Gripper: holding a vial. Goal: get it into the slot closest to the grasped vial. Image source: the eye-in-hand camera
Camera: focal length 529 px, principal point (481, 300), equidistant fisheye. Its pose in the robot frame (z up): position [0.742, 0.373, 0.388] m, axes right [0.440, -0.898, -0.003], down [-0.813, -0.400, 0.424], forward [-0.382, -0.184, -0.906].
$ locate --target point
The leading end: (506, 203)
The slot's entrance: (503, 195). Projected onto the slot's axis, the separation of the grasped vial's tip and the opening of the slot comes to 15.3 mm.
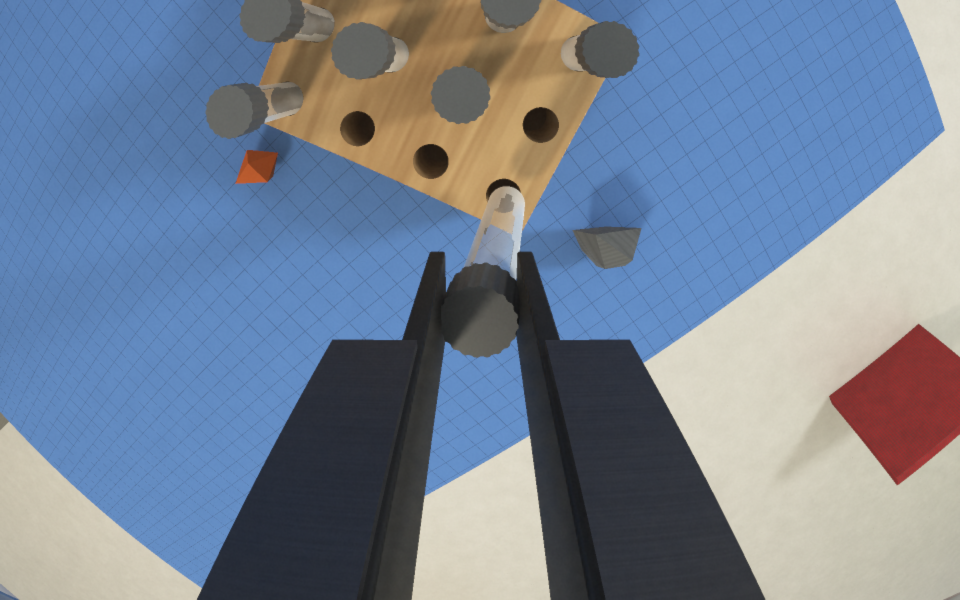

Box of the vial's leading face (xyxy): [490, 187, 523, 219]
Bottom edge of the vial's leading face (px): (506, 219)
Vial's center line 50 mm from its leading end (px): (497, 243)
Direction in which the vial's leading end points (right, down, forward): [0.11, -0.43, 0.90]
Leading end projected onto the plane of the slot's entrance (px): (505, 194)
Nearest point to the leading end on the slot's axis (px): (505, 204)
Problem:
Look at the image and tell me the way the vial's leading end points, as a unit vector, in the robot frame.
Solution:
[0.06, -0.09, -0.99]
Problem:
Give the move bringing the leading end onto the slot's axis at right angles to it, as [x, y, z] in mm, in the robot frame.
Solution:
[-0.8, 0.4, 0.0]
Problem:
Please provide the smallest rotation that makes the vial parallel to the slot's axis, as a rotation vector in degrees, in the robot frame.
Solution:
[5, 3, 0]
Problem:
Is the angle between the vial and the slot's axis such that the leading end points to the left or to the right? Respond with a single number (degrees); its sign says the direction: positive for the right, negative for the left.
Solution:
6
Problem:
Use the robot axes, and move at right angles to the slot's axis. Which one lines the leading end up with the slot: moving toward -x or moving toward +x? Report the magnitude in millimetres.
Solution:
-x, 0.8 mm
